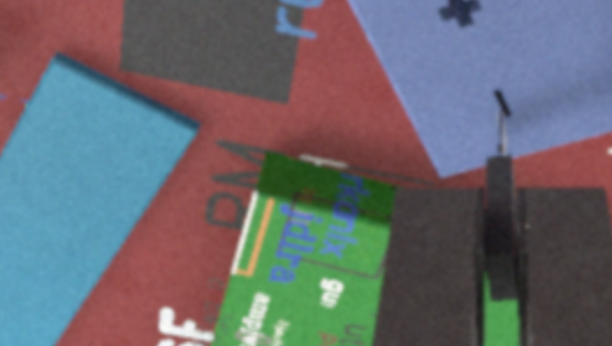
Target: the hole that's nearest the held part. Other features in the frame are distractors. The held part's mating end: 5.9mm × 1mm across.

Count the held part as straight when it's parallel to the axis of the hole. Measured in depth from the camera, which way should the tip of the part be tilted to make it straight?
Toward the camera
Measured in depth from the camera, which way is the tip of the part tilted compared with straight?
Away from the camera
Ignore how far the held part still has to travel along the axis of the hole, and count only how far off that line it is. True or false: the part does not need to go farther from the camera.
True
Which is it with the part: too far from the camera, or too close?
Too far from the camera, 4 mm.
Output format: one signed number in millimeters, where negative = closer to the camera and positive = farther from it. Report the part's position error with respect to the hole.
4
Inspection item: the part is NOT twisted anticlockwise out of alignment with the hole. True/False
True
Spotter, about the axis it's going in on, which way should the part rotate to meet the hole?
Counterclockwise
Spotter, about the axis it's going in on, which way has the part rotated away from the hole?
Clockwise
